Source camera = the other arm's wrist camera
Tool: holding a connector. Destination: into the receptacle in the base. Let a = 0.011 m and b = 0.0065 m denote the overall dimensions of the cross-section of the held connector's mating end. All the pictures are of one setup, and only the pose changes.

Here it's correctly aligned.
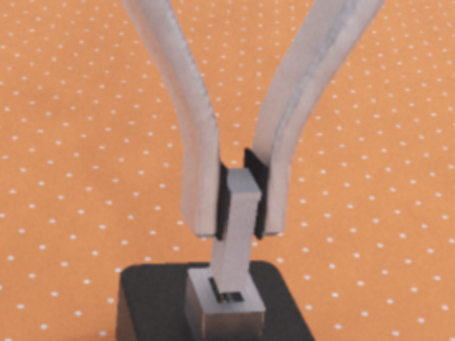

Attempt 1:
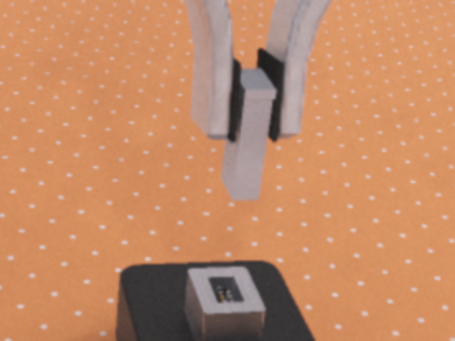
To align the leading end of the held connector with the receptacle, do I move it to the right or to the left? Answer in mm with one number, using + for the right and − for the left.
-0.1

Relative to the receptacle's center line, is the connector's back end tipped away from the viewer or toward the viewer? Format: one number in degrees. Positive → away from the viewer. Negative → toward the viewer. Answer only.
0

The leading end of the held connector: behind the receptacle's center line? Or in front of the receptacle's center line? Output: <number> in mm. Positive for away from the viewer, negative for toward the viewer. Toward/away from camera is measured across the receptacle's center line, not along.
0.2

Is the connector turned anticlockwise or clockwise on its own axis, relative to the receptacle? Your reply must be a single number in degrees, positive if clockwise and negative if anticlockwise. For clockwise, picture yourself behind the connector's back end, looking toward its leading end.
0

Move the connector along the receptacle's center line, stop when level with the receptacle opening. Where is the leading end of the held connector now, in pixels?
(226, 289)

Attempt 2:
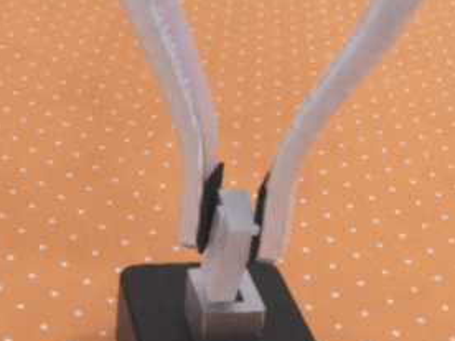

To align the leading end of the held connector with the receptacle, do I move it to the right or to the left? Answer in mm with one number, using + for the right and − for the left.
2.4

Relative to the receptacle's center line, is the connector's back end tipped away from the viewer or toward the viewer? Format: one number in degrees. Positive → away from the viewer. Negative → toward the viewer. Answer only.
-18

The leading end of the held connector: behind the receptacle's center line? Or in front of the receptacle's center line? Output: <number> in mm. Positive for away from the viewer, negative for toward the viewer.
-1.3

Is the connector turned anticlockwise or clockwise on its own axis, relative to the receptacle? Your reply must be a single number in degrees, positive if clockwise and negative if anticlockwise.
-1

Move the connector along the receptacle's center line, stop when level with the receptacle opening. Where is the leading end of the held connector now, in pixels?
(216, 290)

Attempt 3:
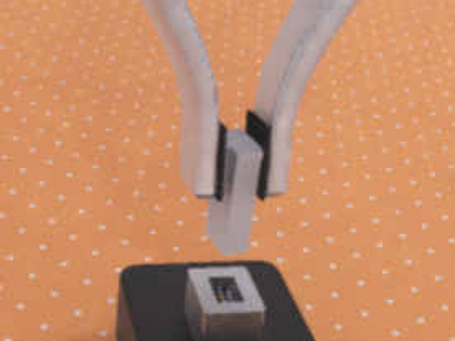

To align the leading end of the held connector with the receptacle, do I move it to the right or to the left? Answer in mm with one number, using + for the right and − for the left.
1.5

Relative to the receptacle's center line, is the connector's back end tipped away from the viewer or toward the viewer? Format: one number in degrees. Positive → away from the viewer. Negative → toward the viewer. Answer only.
-1

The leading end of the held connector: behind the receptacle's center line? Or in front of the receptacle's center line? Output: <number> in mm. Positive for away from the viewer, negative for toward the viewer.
3.2

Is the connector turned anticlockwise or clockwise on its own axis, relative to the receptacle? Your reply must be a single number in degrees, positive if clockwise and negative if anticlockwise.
-13

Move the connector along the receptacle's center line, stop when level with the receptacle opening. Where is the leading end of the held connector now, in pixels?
(220, 281)

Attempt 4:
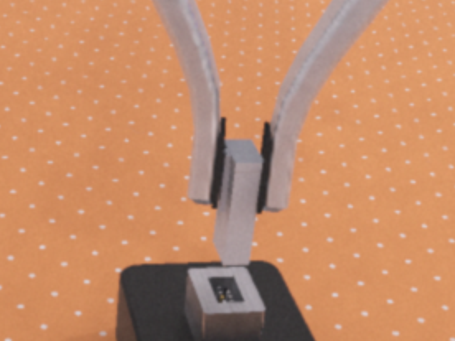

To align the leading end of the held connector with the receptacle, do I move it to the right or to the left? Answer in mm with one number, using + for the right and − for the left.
0.0

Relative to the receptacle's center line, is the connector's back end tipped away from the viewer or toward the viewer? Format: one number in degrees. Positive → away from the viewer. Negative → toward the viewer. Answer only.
0

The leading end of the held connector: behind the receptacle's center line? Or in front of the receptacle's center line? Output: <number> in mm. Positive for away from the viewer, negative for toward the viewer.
0.0

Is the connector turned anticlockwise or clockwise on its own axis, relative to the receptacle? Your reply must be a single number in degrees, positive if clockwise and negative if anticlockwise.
0

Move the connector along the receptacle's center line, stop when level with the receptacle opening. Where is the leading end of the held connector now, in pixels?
(225, 289)

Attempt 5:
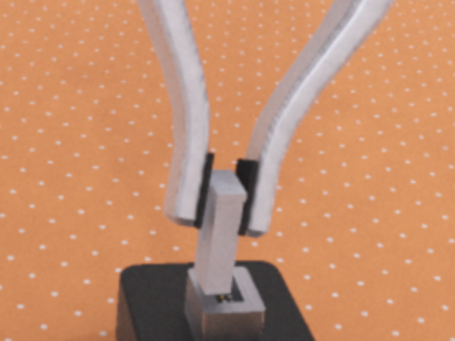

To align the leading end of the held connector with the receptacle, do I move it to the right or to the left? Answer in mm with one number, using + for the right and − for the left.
3.7

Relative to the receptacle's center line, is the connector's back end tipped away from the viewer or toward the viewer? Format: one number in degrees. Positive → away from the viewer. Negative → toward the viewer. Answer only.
1

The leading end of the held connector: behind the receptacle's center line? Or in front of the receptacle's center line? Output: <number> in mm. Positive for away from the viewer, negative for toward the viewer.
-1.6

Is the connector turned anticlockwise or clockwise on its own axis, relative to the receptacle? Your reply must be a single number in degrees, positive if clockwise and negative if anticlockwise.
-2

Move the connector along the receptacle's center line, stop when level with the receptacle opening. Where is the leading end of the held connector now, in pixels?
(210, 290)

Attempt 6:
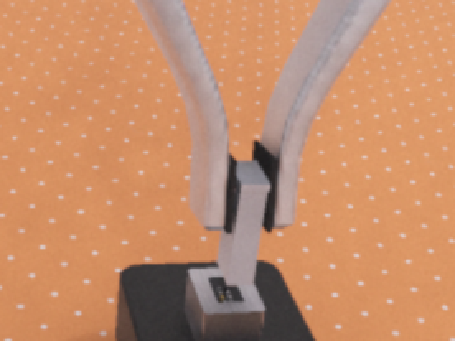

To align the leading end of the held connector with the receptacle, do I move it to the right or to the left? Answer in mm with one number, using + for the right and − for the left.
-1.6

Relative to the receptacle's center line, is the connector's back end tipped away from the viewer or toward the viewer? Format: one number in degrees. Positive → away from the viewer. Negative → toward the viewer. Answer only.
1

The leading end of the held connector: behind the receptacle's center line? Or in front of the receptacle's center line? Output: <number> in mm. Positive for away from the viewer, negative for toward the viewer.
-0.2

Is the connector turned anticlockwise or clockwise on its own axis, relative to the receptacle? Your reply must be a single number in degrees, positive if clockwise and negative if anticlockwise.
0

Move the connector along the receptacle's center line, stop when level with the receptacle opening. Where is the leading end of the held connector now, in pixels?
(232, 290)
